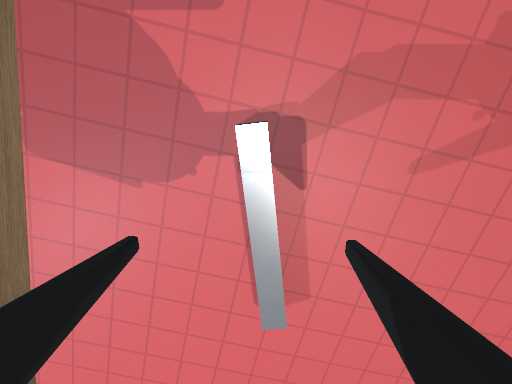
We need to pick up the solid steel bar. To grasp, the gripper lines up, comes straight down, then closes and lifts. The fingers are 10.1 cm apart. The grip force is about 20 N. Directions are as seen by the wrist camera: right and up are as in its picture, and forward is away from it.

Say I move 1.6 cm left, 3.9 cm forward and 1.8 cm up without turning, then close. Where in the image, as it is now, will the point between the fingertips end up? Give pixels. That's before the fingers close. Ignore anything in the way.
(219, 204)

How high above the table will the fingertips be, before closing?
1.3 cm

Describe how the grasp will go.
It swings in the fingers, since they grip too far from its center of mass.

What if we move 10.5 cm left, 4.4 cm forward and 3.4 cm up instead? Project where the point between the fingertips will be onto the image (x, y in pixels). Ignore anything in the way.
(87, 179)

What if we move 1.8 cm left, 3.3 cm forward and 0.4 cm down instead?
(214, 239)

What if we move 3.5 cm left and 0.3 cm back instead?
(168, 245)

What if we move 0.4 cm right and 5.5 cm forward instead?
(251, 228)
